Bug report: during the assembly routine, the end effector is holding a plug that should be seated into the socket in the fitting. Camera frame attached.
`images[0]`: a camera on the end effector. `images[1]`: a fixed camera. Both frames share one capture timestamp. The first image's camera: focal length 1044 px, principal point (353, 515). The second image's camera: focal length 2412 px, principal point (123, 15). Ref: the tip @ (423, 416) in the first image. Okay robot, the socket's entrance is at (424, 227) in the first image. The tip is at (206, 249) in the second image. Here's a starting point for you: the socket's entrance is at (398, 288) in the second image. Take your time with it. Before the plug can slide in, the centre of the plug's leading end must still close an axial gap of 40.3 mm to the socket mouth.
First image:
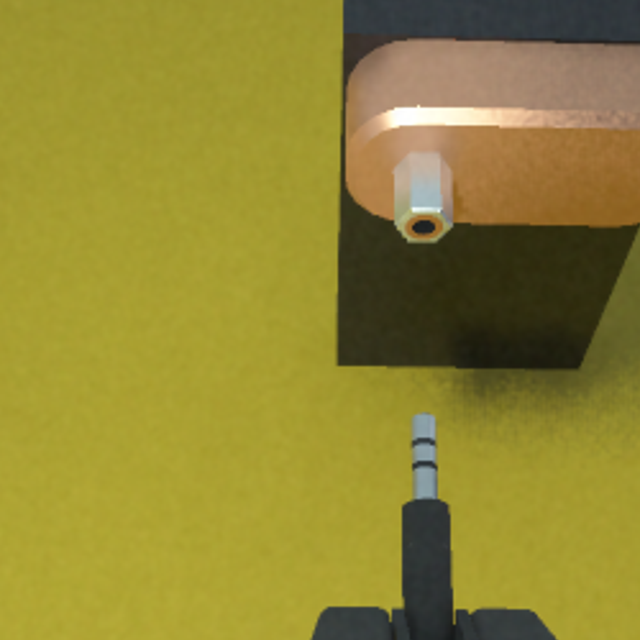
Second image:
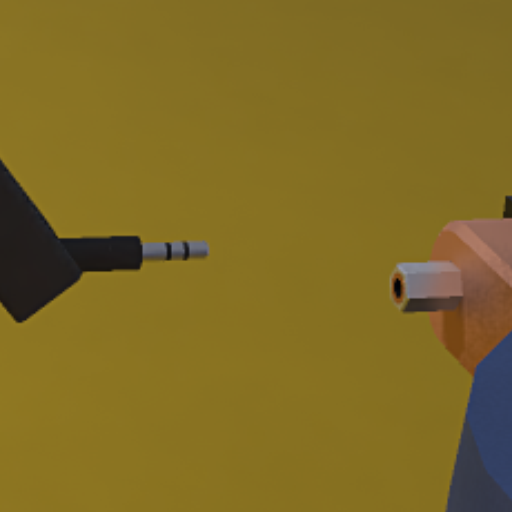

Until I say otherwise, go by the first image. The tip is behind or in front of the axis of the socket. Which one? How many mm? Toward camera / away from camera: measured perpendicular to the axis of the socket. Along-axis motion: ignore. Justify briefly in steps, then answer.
The first image: tip at (423, 416), socket at (424, 227)
The second image: tip at (206, 249), socket at (398, 288)
Let g be the gap along the axis, d the offset away from the first image's camera, and s the offset to the right in the first image
s ≈ -0.9 mm
In the first image it looks 25.6 mm out along the axis: 0.78 g + 0.63 d = 25.6
In the second image it looks -8.9 mm across the axis (down is positive): 0.94 d + 0.34 s = -8.9
Solving: g = 40.2 mm, d = -9.1 mm
So: in front, 9.1 mm
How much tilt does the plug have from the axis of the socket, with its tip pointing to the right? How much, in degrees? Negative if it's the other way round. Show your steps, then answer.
Tip at (423, 416)
30 mm back along its center line: (428, 622)
If it were straight, that would be at (428, 622)
The difference has a component of 0.0 px to the right
At about 7.81 px/mm, that's 0.0 / 7.81 = 0.0 mm
Its tail end leans asin(0.0 / 30) = 0° that way
So: 0
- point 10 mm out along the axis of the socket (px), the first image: (425, 277)
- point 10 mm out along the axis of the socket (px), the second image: (351, 290)
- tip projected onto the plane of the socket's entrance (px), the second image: (400, 242)
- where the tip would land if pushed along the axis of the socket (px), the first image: (417, 188)
